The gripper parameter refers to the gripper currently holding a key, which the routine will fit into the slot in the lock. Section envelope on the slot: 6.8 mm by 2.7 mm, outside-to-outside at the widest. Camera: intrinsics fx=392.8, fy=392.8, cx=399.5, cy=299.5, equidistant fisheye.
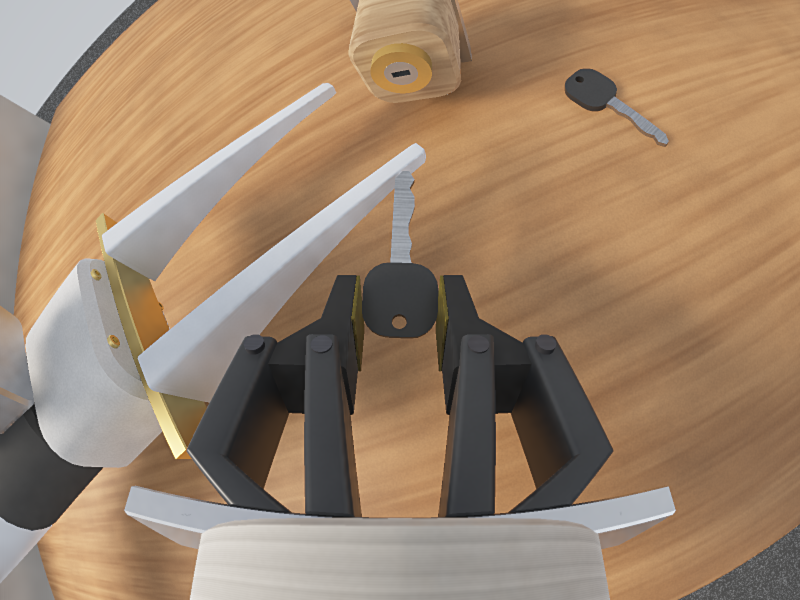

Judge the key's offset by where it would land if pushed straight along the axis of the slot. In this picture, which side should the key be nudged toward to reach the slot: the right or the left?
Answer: It should be nudged toward the left.
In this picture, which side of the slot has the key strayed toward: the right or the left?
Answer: It has strayed toward the right.
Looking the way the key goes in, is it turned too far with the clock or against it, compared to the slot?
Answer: With it
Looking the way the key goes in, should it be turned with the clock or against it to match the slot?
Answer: Against it
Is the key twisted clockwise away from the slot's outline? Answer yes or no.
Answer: Yes
